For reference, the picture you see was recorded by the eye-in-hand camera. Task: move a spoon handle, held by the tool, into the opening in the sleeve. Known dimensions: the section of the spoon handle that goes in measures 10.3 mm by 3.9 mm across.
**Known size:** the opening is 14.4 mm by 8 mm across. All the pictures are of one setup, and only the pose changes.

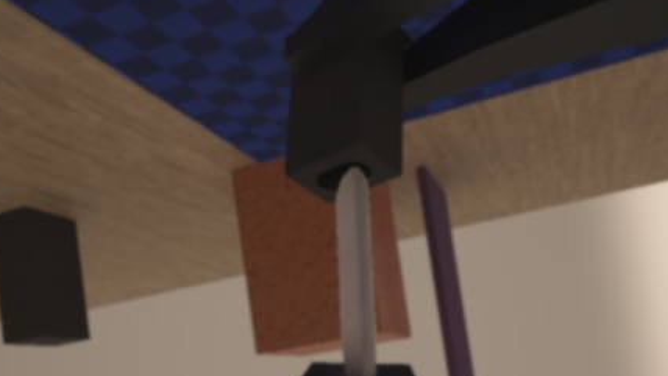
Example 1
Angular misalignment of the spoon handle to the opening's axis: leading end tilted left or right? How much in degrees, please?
left, 3.9 degrees
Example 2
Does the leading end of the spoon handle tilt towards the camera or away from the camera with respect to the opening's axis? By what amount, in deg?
away, 4.0 degrees
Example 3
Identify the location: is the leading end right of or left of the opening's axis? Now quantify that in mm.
right, 1.8 mm
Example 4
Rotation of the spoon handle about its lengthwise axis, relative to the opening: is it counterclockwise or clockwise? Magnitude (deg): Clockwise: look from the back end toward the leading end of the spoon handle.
counterclockwise, 22.5 degrees
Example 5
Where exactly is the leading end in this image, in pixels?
x=350, y=175
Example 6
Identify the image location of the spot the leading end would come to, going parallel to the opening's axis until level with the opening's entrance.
x=350, y=173

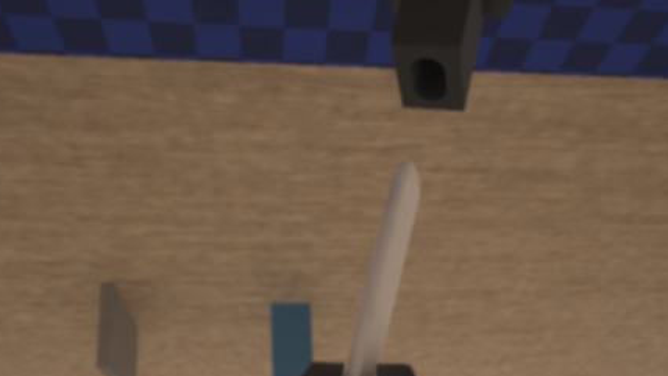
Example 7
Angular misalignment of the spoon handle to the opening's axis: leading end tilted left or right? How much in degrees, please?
right, 0.9 degrees
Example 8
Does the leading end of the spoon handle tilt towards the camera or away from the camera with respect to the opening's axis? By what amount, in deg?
towards, 0.2 degrees
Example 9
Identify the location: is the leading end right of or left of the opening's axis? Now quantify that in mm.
right, 0.3 mm
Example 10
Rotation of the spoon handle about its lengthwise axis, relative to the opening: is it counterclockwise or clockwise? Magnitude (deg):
counterclockwise, 12.2 degrees
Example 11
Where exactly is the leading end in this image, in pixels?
x=410, y=168
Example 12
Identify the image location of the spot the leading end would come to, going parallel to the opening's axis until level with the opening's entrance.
x=432, y=70

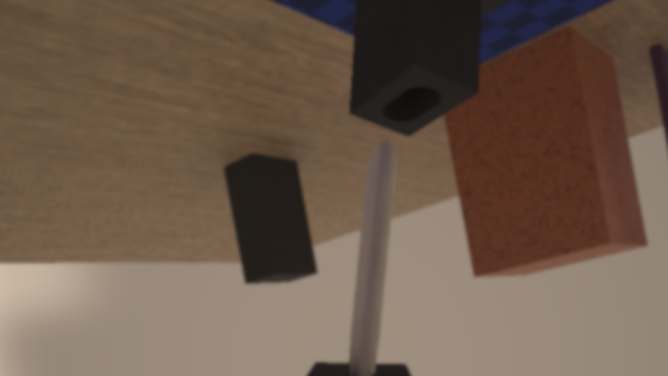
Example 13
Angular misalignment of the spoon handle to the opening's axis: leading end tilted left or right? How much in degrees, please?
right, 2.7 degrees
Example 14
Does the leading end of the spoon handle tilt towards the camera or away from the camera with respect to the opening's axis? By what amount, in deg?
towards, 11.0 degrees
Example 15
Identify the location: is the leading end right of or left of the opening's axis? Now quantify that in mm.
left, 5.2 mm
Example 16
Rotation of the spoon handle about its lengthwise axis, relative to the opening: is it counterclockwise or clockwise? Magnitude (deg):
counterclockwise, 14.8 degrees
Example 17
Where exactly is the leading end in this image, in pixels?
x=383, y=145
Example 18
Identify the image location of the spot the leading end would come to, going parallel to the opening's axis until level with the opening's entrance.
x=385, y=105

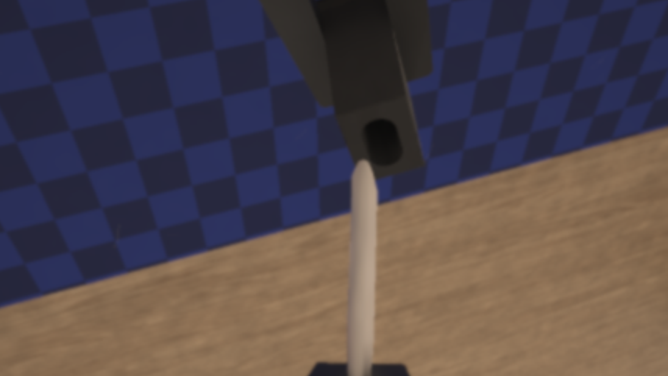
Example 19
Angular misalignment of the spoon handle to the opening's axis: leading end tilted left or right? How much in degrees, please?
right, 9.4 degrees
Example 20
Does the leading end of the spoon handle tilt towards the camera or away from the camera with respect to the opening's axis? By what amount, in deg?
towards, 10.7 degrees
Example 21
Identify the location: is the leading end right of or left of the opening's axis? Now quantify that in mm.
left, 4.7 mm
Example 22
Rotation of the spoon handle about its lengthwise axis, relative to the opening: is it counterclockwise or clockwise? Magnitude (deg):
clockwise, 0.7 degrees
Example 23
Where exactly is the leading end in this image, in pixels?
x=365, y=168
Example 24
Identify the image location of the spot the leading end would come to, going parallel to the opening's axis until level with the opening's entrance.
x=362, y=149

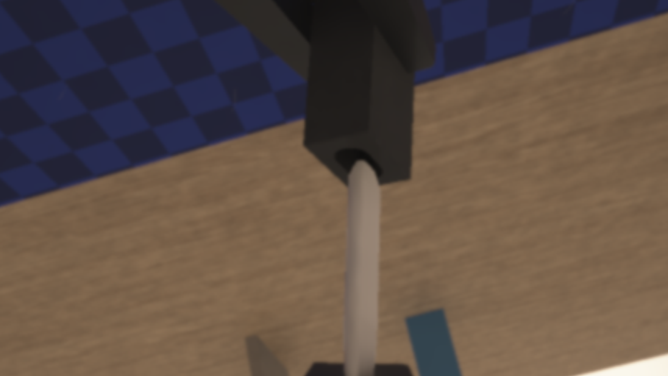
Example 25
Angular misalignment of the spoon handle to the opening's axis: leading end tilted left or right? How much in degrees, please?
left, 1.2 degrees
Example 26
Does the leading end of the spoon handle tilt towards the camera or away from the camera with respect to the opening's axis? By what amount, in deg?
away, 4.1 degrees
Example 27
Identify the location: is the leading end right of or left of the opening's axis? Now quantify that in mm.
right, 1.4 mm
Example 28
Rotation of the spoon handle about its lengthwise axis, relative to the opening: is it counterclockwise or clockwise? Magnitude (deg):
counterclockwise, 1.9 degrees
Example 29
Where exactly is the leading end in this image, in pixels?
x=365, y=168
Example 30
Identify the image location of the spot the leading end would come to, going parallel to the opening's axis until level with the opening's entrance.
x=365, y=166

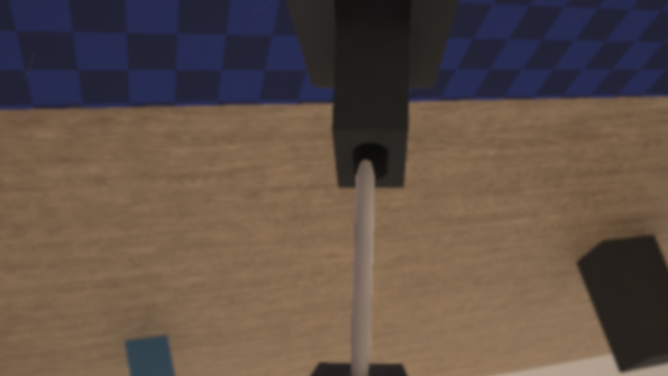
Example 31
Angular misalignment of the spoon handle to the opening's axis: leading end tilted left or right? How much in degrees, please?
right, 0.1 degrees
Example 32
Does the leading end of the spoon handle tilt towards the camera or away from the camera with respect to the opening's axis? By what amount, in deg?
0.0 degrees
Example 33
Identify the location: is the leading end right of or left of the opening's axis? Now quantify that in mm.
left, 1.0 mm
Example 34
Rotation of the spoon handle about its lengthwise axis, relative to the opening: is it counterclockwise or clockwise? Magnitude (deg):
0.0 degrees
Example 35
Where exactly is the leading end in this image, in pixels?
x=365, y=168
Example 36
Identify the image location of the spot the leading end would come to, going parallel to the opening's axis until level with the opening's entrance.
x=366, y=166

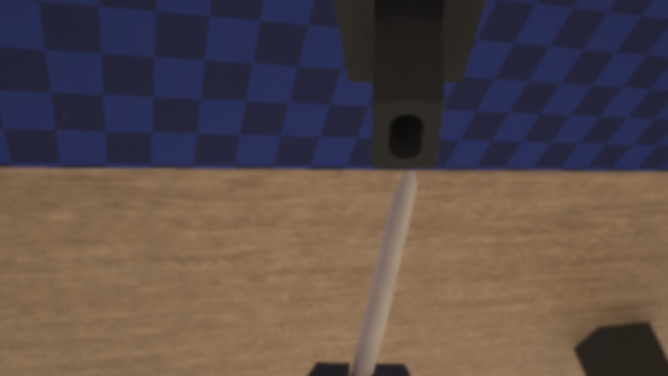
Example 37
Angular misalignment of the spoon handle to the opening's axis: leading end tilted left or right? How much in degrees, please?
right, 11.0 degrees
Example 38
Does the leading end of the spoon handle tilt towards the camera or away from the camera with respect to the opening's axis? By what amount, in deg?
towards, 3.3 degrees
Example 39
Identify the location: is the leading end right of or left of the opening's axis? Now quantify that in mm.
right, 0.3 mm
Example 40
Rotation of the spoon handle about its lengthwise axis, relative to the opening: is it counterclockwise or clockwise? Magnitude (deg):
clockwise, 14.5 degrees
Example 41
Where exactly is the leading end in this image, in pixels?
x=407, y=178
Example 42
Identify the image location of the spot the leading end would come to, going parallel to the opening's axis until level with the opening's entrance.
x=407, y=137

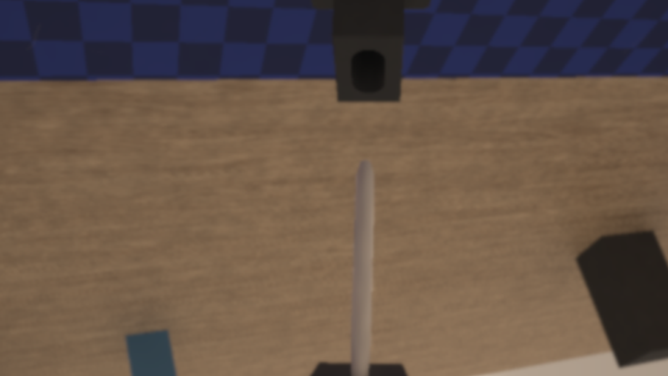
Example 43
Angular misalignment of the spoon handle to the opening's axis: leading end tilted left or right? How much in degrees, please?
0.0 degrees
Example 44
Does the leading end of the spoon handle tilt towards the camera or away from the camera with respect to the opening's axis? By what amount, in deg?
0.0 degrees
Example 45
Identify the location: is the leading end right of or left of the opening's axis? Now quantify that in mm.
0.0 mm
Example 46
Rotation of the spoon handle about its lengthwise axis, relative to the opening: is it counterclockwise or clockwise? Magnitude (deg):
0.0 degrees
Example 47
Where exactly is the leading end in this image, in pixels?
x=365, y=168
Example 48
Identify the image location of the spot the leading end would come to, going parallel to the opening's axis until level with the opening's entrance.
x=368, y=72
